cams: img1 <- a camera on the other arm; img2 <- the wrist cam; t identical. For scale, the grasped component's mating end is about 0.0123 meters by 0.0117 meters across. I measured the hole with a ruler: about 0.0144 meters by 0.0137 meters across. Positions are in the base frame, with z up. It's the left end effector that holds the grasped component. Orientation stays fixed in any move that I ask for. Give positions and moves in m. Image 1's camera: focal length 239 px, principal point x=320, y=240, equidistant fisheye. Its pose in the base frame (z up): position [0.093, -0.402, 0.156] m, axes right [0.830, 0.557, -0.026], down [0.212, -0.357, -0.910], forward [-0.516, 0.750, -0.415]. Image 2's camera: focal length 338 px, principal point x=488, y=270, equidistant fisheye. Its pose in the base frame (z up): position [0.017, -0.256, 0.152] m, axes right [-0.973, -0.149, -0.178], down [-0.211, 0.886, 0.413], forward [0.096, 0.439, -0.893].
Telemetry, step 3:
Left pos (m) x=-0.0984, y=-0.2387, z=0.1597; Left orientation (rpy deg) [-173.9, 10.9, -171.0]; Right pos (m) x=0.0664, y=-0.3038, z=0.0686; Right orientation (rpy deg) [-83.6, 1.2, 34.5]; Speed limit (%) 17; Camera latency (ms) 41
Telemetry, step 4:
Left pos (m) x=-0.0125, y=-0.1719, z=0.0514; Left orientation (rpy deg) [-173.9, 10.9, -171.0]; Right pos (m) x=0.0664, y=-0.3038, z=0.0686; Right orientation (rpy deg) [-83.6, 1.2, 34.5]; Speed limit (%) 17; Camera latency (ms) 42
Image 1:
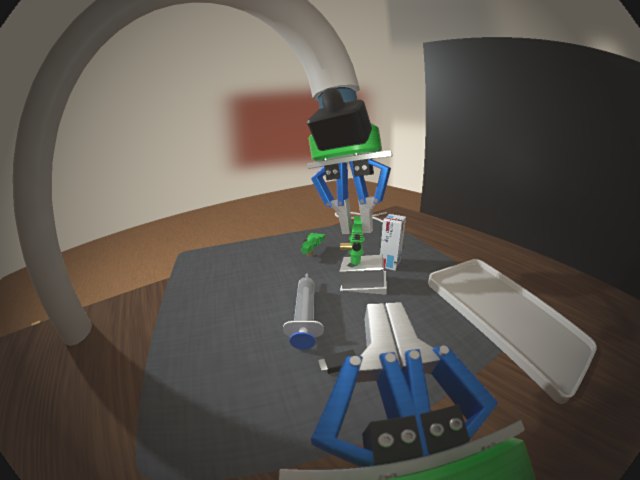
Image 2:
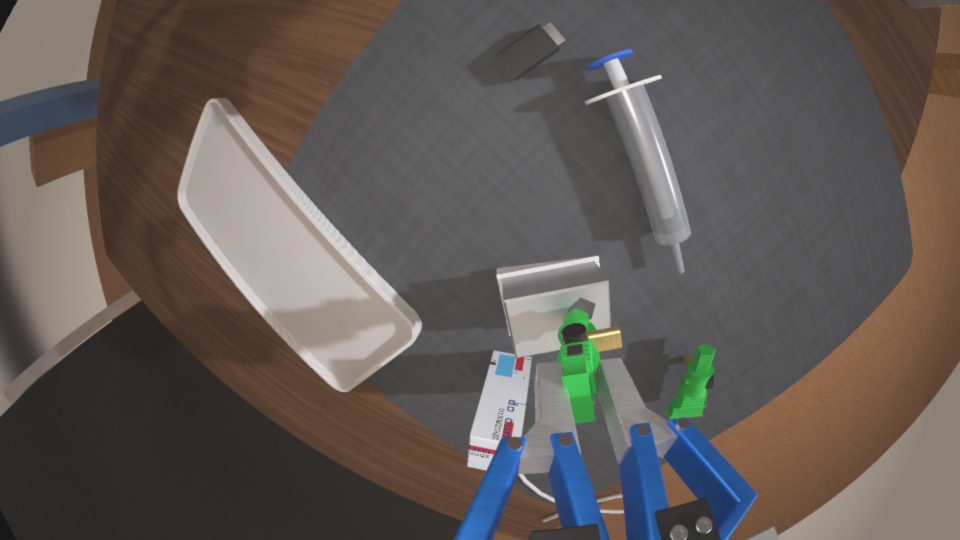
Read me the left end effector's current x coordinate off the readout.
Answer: -0.0125
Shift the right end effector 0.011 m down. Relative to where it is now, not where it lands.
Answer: x=0.0000, y=0.0000, z=-0.0110
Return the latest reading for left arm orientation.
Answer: [-173.9, 10.9, -171.0]
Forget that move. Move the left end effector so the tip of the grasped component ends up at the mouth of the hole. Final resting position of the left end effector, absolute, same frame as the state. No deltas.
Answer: x=-0.0143, y=-0.1757, z=0.0497
